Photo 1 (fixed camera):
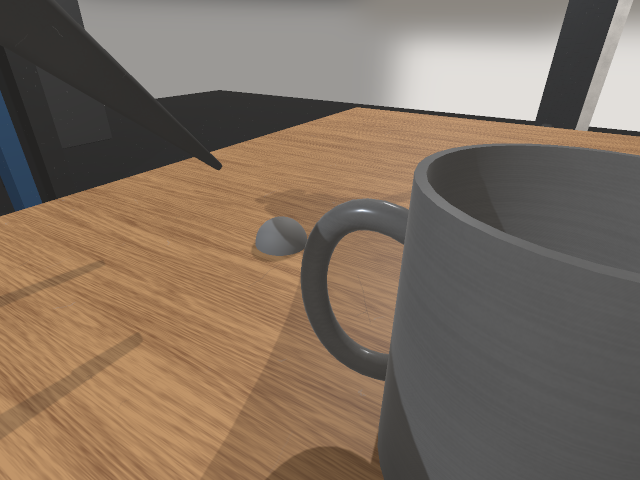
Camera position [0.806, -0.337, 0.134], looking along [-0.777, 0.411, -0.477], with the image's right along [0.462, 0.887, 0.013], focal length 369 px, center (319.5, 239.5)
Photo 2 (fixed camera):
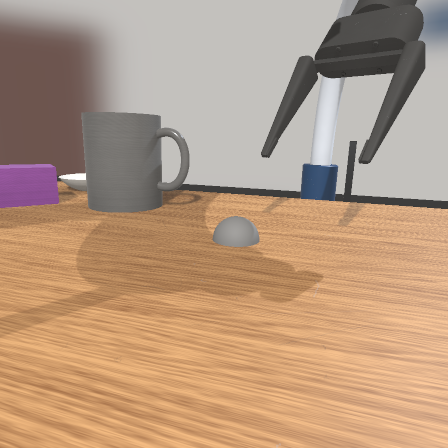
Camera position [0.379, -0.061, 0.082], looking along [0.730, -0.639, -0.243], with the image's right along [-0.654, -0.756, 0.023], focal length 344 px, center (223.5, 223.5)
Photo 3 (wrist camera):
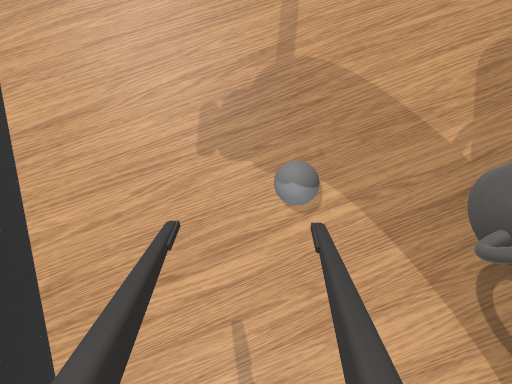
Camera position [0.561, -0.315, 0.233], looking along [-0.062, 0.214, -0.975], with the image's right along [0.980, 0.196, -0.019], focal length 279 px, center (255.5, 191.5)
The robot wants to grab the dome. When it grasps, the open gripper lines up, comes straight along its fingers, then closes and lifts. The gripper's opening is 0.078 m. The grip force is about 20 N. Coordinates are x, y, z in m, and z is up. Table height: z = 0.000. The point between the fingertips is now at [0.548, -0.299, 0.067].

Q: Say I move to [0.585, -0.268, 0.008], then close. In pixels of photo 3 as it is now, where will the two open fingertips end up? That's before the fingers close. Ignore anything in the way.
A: [253, 203] and [349, 205]

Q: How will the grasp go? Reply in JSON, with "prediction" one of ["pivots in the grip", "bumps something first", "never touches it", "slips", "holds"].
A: {"prediction": "never touches it"}
